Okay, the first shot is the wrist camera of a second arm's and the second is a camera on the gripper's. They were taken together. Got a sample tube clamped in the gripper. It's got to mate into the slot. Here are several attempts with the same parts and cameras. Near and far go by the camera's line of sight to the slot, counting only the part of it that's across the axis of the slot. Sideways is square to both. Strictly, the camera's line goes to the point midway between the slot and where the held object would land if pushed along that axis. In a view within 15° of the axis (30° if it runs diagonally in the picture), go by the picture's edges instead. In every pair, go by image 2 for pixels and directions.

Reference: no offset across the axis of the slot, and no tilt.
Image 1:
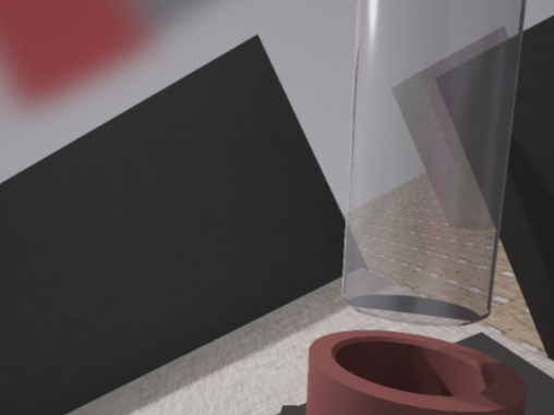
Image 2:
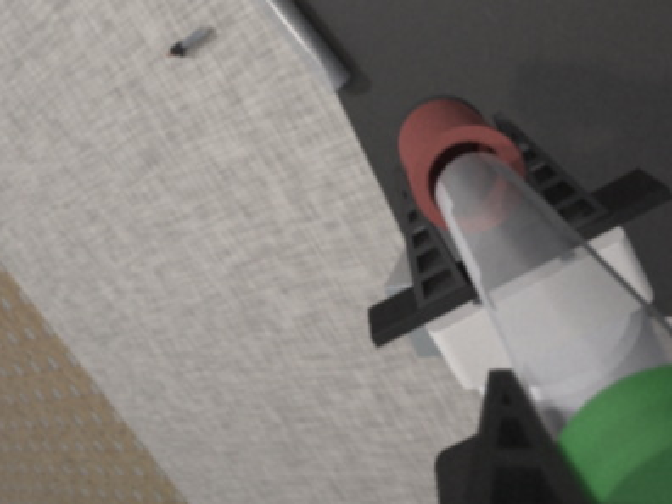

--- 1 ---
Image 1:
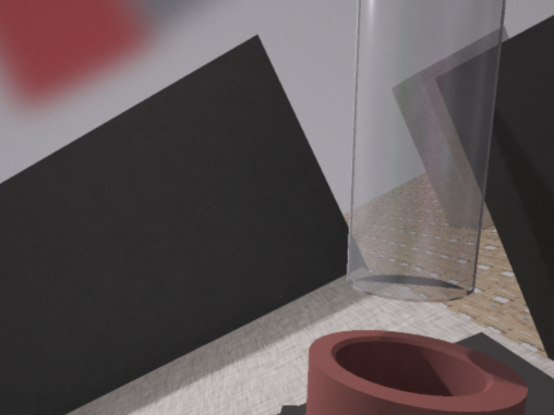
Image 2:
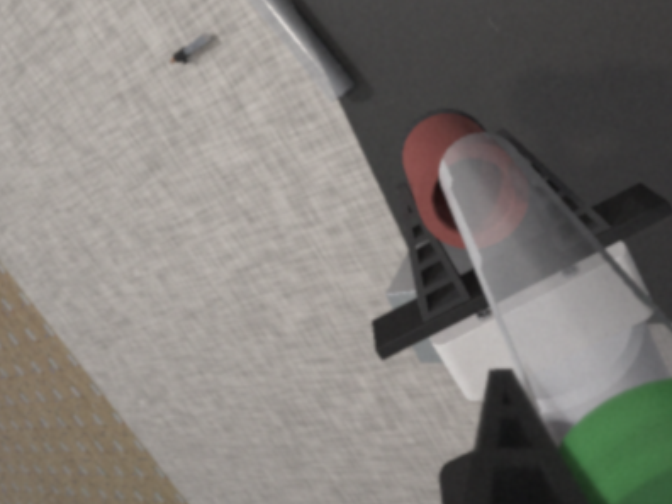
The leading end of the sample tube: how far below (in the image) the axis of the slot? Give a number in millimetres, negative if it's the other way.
-12.4

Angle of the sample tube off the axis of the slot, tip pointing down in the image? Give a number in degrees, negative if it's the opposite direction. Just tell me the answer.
-4

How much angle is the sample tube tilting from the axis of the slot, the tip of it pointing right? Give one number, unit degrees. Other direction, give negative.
0
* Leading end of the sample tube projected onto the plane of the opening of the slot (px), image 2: [471, 160]

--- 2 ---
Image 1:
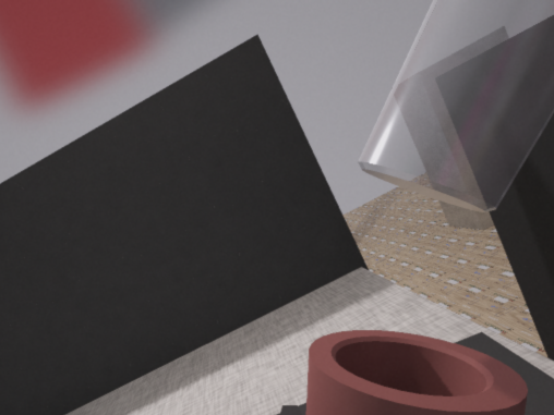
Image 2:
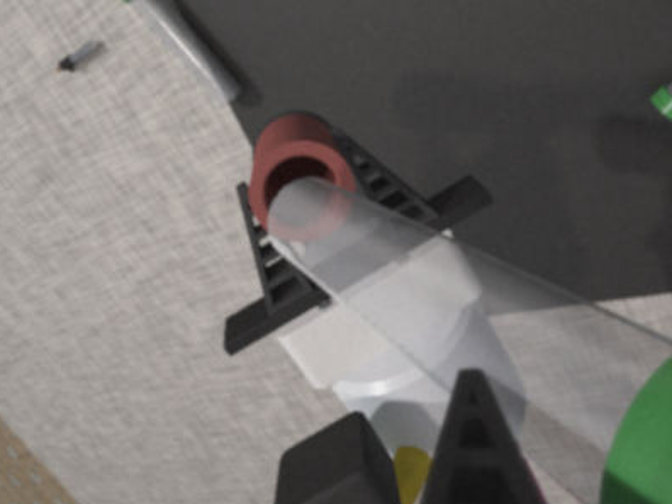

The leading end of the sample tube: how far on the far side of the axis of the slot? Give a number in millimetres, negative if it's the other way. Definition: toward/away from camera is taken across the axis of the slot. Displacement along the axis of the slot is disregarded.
-2.2

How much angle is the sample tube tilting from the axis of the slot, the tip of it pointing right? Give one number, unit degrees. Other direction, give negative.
-22
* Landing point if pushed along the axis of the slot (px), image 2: [301, 186]

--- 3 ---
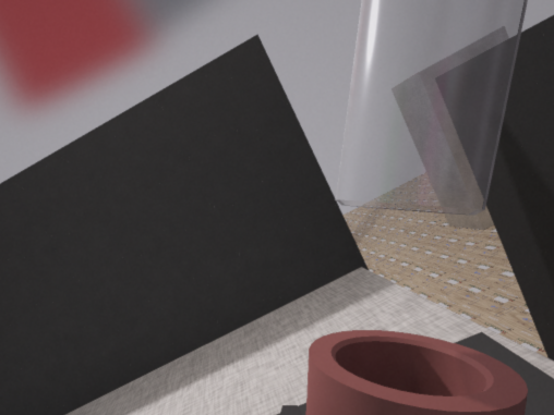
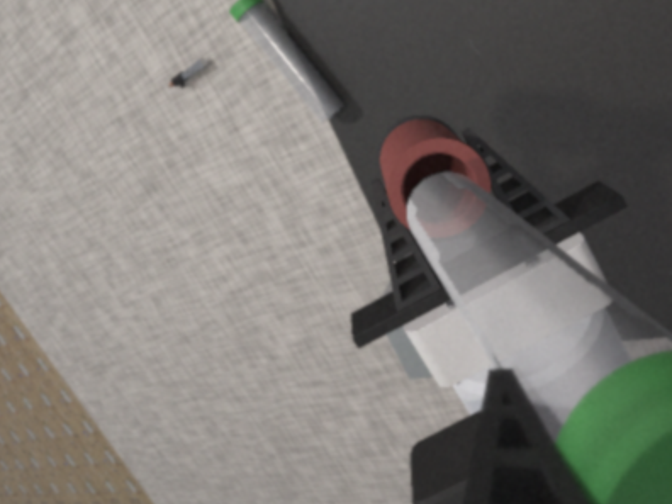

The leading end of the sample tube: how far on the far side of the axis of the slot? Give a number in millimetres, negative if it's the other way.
-1.4

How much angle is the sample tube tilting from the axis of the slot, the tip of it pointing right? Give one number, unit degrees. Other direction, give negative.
-4
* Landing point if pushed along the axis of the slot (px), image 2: [432, 188]

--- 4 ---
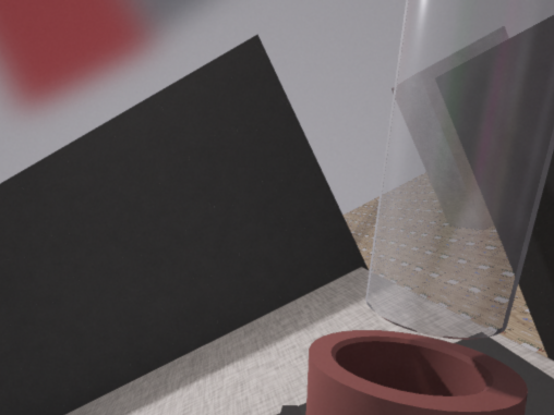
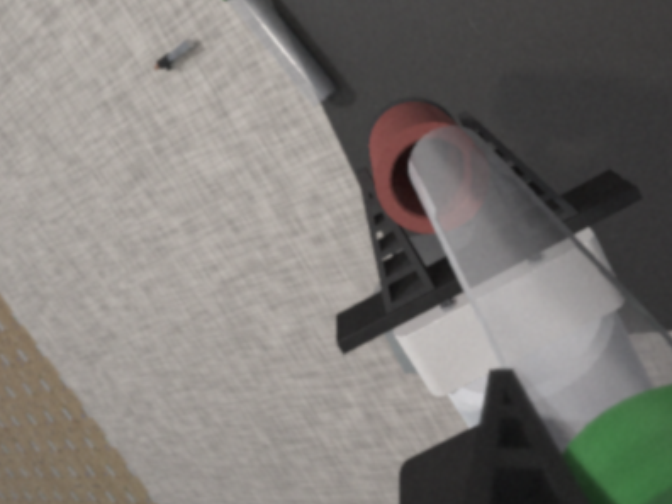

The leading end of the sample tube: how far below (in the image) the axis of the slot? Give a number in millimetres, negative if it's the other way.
-6.9

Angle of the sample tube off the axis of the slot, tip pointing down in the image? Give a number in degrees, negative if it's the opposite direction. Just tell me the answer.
-7

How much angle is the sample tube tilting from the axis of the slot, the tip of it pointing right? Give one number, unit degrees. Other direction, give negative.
-4
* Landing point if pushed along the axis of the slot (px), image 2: [444, 157]

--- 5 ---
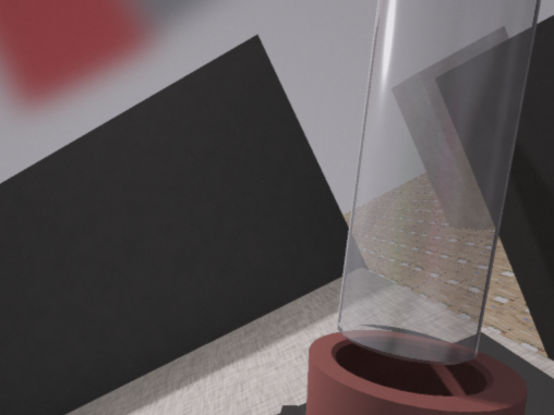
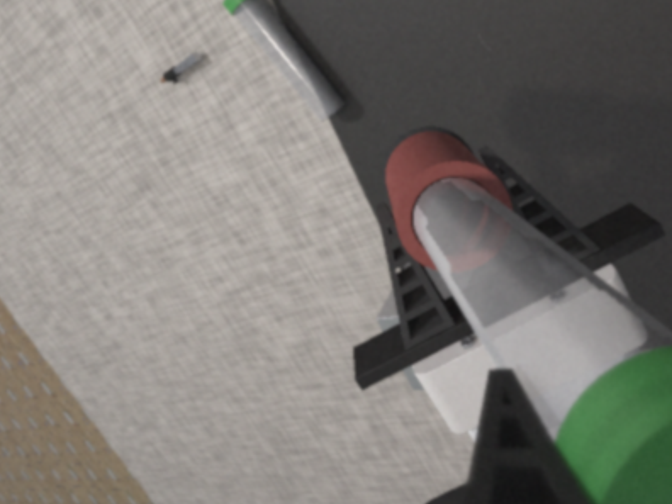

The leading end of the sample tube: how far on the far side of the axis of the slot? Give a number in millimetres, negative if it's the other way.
-1.9

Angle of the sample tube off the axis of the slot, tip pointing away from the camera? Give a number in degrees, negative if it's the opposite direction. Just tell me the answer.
1

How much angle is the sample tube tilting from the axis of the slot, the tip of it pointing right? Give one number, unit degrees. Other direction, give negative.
-4
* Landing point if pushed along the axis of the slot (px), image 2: [450, 213]
